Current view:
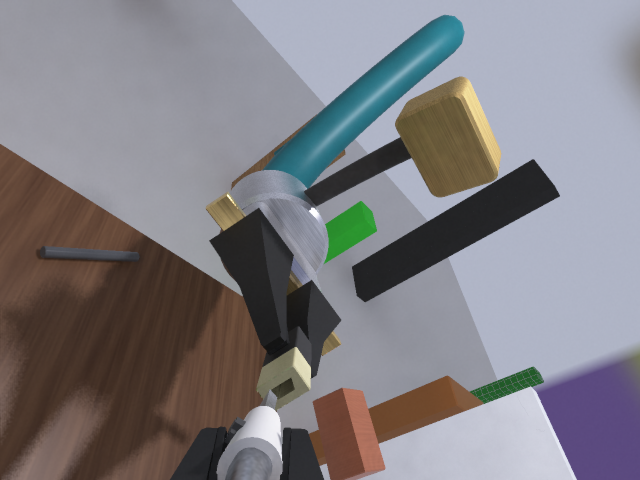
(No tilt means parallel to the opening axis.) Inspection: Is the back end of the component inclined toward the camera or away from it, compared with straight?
The back end is inclined 6° toward the camera.
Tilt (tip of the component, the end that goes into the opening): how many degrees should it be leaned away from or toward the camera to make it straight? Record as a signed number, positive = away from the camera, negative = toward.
-6°
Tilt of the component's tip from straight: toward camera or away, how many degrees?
Away, 6°
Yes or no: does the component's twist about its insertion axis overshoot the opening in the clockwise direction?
No
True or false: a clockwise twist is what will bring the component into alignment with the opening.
True
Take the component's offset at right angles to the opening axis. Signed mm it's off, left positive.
4 mm
